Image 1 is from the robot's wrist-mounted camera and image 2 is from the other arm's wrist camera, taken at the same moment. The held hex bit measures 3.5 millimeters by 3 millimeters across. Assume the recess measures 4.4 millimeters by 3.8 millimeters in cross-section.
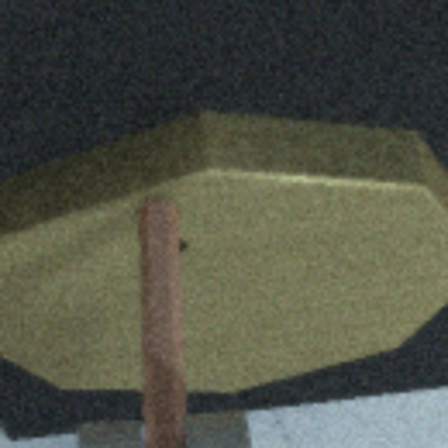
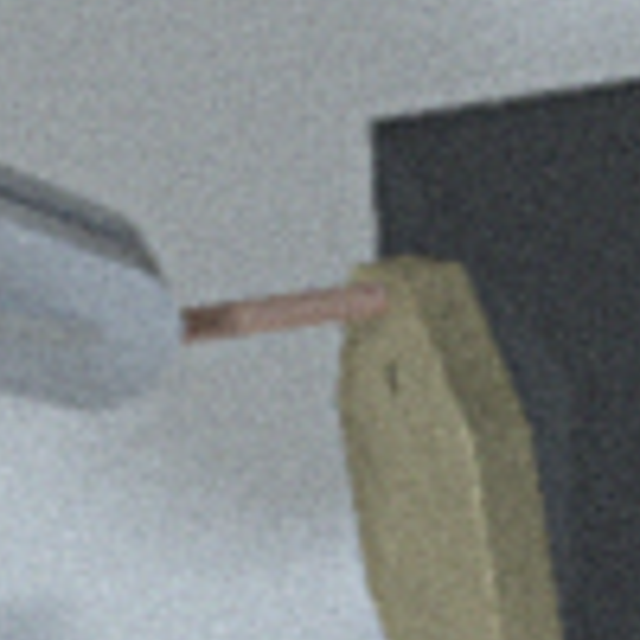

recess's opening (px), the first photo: [166, 247]
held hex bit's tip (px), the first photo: [157, 207]
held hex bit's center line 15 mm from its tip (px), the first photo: [163, 370]
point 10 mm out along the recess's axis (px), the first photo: [177, 348]
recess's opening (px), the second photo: [392, 375]
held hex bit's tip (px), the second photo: [385, 297]
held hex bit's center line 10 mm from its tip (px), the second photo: [282, 312]
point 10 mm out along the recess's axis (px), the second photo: [292, 393]
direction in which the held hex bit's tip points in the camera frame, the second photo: [0.96, -0.14, 0.23]
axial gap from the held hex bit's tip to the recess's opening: 0.0002 m
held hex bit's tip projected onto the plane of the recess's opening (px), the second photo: [388, 296]
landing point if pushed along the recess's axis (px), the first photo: [157, 204]
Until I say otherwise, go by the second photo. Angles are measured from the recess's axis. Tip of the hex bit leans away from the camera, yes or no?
No
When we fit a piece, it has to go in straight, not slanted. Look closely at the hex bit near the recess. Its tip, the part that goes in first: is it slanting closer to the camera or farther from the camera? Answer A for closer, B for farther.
A
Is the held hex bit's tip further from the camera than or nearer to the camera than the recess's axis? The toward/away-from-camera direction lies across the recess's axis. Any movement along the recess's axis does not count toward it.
nearer
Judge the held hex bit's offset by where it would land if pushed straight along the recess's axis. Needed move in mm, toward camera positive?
-4.0 mm
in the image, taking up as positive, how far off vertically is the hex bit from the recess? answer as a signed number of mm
+7.5 mm
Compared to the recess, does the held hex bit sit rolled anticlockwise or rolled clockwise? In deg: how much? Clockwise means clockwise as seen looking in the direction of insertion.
Can't tell exactly from this view: probably between 22 degrees clockwise and 12 degrees anticlockwise. I'd look again from closer, or from another side.
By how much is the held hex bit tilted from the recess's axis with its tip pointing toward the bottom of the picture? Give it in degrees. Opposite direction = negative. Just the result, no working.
2
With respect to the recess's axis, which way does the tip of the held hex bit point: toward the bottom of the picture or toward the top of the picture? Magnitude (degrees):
down, 2 degrees
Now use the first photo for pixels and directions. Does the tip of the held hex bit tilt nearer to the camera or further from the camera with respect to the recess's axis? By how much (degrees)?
0 degrees
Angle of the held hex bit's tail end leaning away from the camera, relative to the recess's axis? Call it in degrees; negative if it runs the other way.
0
